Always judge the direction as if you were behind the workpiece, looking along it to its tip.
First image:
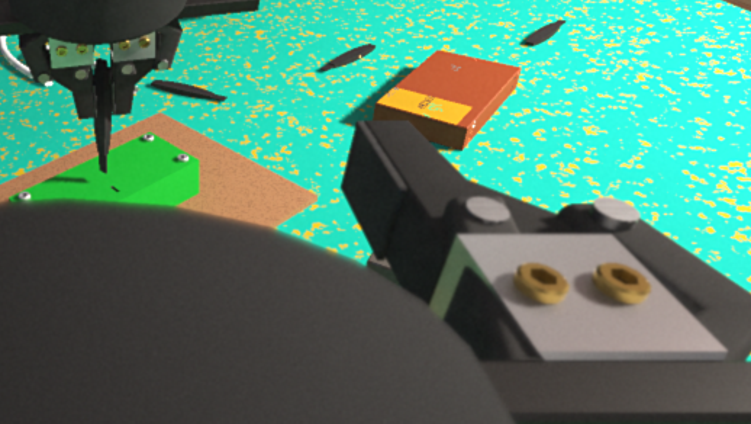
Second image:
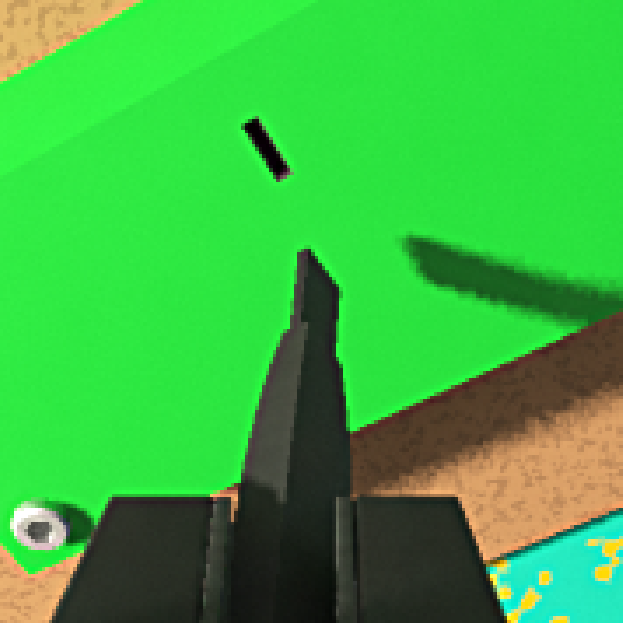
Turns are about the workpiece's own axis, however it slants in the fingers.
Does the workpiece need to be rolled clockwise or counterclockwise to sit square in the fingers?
Clockwise

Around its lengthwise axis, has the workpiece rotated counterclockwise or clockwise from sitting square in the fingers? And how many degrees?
Counterclockwise, 31°
